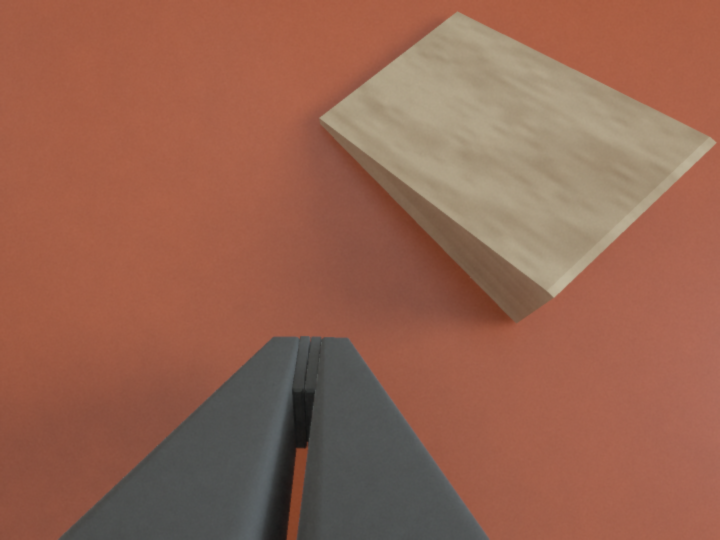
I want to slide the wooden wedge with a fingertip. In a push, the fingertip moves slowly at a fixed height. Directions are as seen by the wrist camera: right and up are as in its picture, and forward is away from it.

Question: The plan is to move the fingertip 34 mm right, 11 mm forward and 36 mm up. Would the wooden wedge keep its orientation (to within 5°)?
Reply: Yes.
